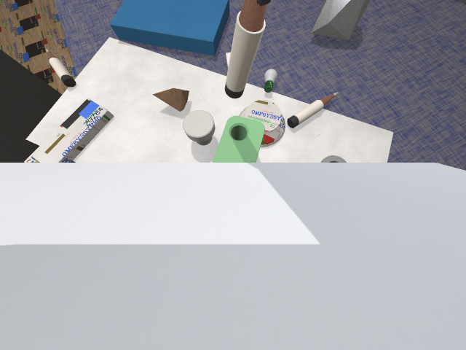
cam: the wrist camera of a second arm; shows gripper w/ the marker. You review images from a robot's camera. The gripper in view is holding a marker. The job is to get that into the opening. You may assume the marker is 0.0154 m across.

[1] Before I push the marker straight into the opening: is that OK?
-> Not yet. Swing the marker's top 11° to the left and 5° away from the viewer, pivoting on its bottom. Move the marker 4.8 mm to the right and 15.7 mm toward the viewer. Then guide it straight in.
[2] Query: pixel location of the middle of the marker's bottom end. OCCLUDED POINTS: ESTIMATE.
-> (233, 90)
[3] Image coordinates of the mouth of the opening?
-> (238, 131)
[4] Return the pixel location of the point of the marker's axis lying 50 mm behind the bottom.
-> (249, 27)
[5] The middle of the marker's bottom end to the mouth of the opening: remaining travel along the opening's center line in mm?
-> 37.9 mm
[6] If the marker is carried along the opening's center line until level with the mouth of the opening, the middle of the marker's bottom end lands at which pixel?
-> (234, 118)
